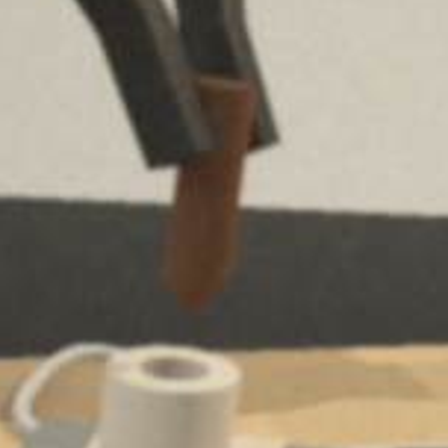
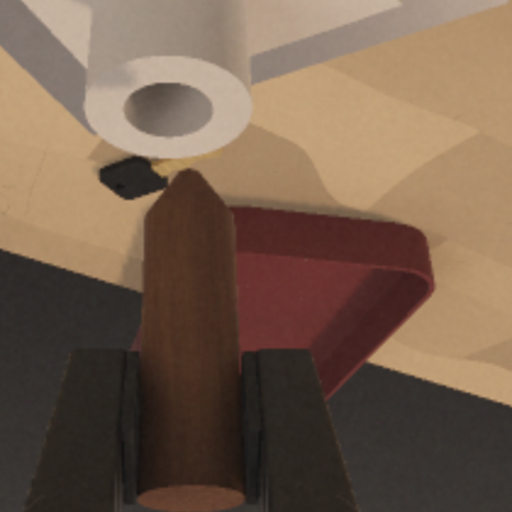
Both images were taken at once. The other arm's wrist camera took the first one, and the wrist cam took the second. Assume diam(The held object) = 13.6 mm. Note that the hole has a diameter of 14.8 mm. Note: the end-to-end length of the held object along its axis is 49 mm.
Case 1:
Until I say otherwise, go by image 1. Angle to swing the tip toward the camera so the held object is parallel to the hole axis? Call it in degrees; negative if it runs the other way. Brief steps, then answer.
If it were straight, the held object would be seen about 73° from end-on
It's seen about 73° from end-on
Its rear end leans 73 - 73 = 0°
Final answer: 0
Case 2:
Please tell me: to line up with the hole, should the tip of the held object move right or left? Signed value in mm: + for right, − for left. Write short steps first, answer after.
Tip at (192, 309), hole at (174, 368)
Gap along the axis ≈ 12.6 mm
Pushed straight in, it lands at (184, 365)
Its miss has a component of 9.8 px right
Scale that way ≈ 4.85 px/mm
Offset = 9.8 / 4.85 = 2.0 mm
Final answer: -2.0
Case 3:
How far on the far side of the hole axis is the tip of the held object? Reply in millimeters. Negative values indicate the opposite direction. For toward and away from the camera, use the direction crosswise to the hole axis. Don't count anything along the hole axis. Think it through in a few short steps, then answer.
Image 1: tip at (192, 309), hole at (174, 368)
Image 2: tip at (189, 175), hole at (168, 110)
Let g be the gap along the axis, d the offset away from image 1's camera, and s the offset to the right in image 1
s ≈ 2.0 mm
In image 1 it looks 12.7 mm out along the axis: 0.94 g + 0.34 d = 12.7
In image 2 it looks 3.4 mm across the axis (right is positive): 0.82 d + 0.57 s = 3.4
Solving: g = 12.5 mm, d = 2.8 mm
Final answer: 2.8
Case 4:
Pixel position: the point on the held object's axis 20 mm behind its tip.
(204, 218)
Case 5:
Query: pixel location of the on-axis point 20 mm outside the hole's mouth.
(186, 277)
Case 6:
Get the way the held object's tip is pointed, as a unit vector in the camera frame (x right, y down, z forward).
[-0.17, 0.97, 0.17]
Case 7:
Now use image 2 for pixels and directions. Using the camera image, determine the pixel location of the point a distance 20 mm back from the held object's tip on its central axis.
(189, 291)
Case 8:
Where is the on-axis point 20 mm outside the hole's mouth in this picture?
(167, 215)
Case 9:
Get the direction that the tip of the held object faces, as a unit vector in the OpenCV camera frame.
[-0.01, -0.83, 0.56]
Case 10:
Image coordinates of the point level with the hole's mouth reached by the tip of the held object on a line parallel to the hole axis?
(188, 111)
